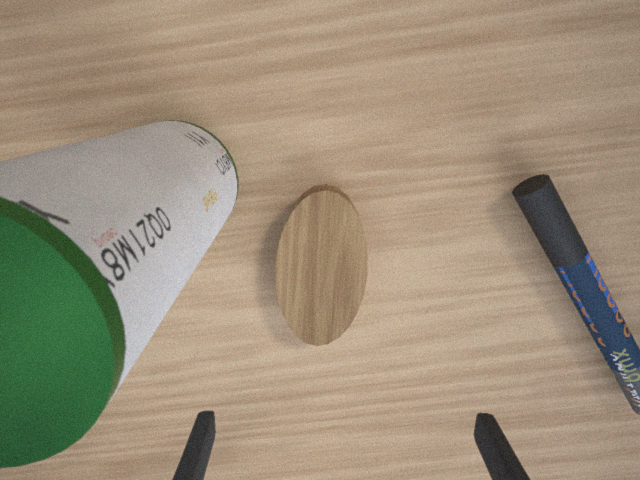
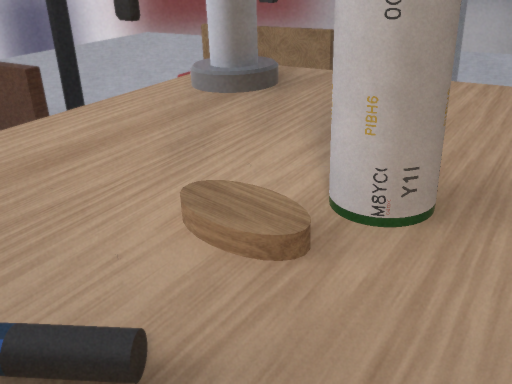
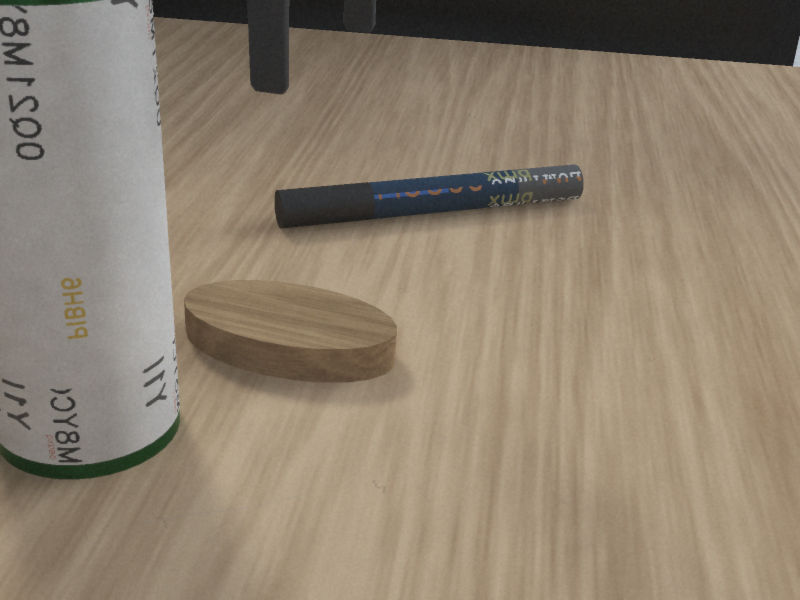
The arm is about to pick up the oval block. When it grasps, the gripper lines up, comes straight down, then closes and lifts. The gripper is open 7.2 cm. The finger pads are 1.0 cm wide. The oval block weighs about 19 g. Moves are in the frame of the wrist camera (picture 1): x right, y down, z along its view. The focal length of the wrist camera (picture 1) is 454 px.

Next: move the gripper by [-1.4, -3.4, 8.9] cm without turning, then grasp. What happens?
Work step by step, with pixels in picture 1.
Open fingertips: [229, 274] and [382, 276]
Their height above the table: 0.4 cm
Way in: clear.
The fingers overlap it by 0.9 cm from their tips.
Width at the pads: 4.0 cm
Once gripped, the pads press on it about 5° from head-on.
Weight: about 19 g
Center of mass: [321, 267], 0.6 cm horizontally from the middle of where it's gripped
The pads can hold that.
Answer: It's held firmly, and lifts cleanly.
